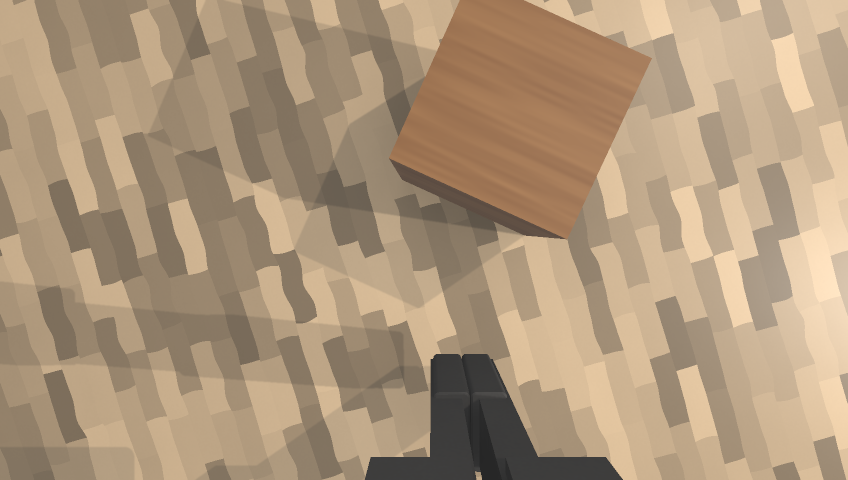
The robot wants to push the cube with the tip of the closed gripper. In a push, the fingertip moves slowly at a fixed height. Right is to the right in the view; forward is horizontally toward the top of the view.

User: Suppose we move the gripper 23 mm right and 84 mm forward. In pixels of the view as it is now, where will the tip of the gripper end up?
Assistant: (529, 140)

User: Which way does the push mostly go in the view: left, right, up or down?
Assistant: up

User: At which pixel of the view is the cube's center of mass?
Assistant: (502, 130)

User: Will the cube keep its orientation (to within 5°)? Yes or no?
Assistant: No
